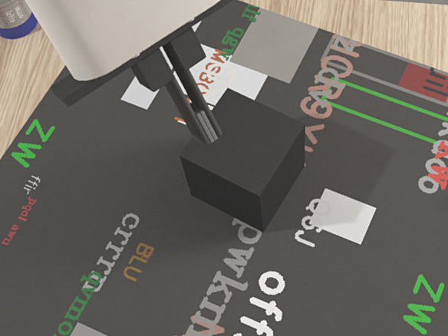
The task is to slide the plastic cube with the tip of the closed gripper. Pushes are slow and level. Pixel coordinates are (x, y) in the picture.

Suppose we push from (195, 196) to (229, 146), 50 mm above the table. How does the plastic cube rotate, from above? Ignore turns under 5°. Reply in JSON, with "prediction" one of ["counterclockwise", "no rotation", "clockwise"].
{"prediction": "clockwise"}
